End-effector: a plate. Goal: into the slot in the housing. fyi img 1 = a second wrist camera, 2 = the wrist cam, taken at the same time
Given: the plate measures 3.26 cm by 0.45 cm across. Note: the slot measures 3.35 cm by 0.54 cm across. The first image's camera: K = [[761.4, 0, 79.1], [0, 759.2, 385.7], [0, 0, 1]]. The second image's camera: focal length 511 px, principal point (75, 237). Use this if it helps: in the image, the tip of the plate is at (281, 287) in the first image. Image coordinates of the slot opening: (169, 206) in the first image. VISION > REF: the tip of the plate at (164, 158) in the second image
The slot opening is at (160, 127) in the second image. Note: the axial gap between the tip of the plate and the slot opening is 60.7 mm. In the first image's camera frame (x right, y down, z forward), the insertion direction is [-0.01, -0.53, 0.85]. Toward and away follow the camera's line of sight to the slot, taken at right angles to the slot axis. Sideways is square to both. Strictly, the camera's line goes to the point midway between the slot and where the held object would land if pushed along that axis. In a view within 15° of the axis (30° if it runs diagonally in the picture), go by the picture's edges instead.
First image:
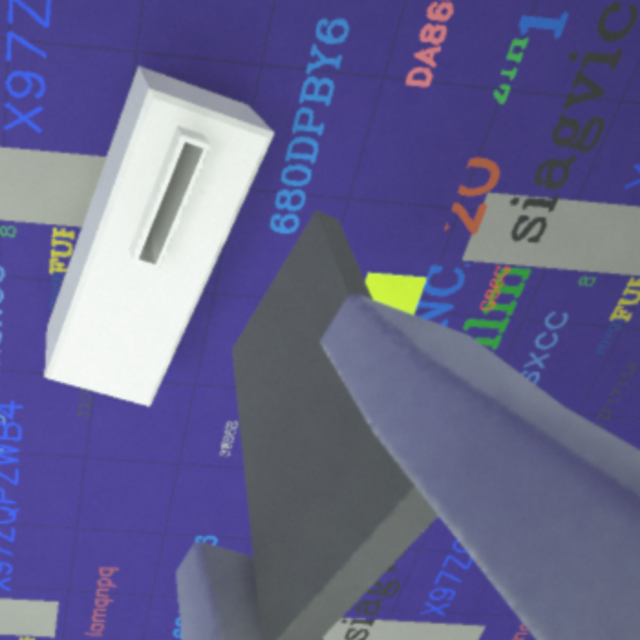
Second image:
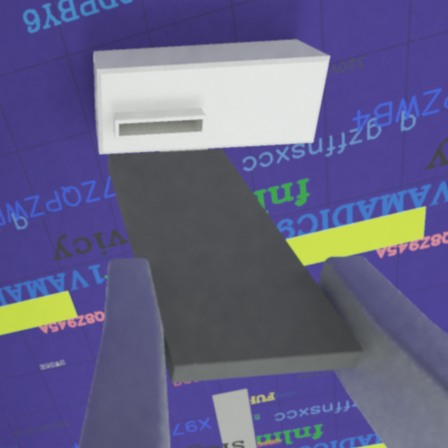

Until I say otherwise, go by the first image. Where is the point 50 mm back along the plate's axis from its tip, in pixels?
(319, 449)
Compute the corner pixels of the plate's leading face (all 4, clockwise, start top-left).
(315, 209), (337, 218), (251, 356), (231, 348)
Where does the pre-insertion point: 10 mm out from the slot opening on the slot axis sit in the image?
(174, 218)
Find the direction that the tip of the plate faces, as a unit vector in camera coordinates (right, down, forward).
[0.11, -0.56, 0.82]
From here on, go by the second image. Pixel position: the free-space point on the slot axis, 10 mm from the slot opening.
(164, 136)
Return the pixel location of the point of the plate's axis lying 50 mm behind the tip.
(221, 272)
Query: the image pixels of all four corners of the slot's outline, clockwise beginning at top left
(118, 123), (203, 118), (202, 131), (118, 136)
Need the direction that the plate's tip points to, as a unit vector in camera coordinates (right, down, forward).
[-0.10, -0.60, 0.80]
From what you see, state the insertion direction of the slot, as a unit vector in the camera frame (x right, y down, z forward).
[-0.01, -0.52, 0.85]
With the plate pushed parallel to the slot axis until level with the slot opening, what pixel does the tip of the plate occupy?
(140, 97)
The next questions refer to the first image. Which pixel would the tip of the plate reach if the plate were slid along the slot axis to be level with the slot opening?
(226, 191)
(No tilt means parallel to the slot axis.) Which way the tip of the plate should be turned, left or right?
It should be turned to the left.
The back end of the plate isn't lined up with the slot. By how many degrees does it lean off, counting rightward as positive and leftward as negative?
-8°
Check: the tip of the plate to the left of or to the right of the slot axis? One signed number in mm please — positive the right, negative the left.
14.6
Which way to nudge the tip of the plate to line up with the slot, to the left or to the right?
left
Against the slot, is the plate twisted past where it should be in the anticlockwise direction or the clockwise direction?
clockwise
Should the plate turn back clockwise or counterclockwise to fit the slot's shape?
counterclockwise
